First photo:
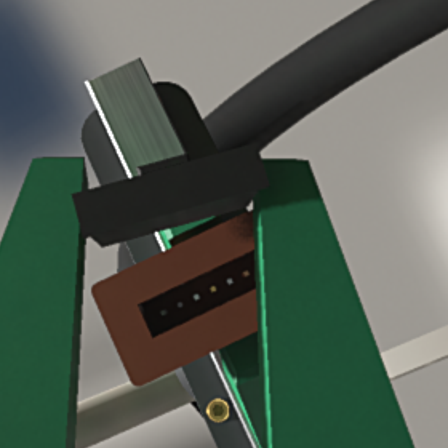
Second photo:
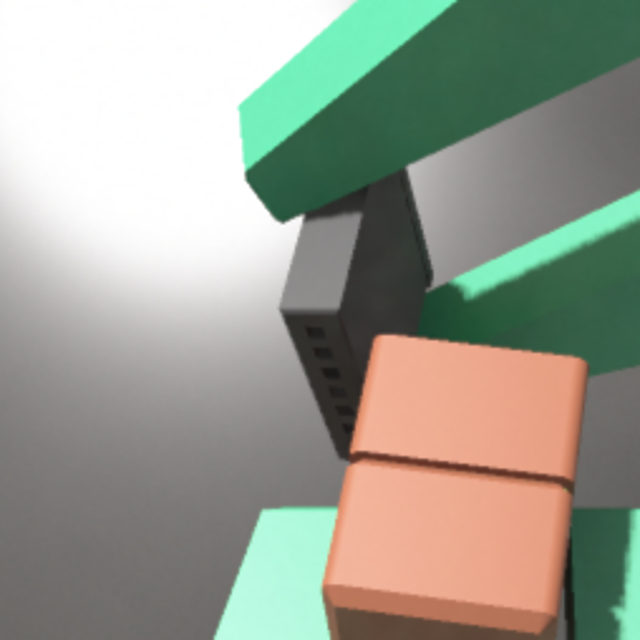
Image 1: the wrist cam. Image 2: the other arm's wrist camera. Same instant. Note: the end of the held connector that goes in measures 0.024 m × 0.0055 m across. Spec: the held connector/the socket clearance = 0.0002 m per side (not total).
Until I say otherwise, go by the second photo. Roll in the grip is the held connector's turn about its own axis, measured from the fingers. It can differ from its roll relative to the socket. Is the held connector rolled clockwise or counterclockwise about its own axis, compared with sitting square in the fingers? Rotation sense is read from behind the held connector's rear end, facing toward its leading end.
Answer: Counterclockwise
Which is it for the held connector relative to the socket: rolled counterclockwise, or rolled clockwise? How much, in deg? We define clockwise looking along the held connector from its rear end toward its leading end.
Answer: Clockwise, 9°
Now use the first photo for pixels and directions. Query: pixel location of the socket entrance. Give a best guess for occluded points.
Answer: (213,289)
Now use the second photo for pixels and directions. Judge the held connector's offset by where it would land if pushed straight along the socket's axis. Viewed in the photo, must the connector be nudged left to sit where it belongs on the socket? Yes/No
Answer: No
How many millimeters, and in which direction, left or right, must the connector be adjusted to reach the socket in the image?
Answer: 13.9 mm, right
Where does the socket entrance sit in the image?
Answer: (478,459)
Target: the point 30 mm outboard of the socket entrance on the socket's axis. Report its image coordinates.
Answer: (518,209)
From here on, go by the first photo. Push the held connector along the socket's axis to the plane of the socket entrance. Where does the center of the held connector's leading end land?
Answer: (171,213)
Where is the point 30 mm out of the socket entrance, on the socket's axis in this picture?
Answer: (216,286)
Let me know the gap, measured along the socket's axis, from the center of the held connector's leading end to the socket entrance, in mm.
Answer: 4.7 mm
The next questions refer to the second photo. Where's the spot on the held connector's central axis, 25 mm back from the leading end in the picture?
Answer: (384,196)
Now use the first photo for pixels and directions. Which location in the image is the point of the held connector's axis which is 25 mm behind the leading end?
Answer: (170,190)
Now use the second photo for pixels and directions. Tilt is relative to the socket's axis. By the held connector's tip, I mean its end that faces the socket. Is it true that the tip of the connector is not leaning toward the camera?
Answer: No
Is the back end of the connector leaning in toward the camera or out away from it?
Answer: away
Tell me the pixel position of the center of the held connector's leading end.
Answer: (338,392)
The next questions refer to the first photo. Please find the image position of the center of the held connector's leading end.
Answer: (170,210)
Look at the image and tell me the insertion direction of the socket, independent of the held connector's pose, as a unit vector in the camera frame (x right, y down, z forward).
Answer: [0.03, 0.17, 0.99]
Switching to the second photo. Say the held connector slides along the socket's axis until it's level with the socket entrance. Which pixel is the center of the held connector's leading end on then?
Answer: (328,435)
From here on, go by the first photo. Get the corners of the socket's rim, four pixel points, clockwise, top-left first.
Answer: (137,304), (273,240), (289,273), (152,338)
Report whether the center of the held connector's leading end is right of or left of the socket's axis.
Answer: Left
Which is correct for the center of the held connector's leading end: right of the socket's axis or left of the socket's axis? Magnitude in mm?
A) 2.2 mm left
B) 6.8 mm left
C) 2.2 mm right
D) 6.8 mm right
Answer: B
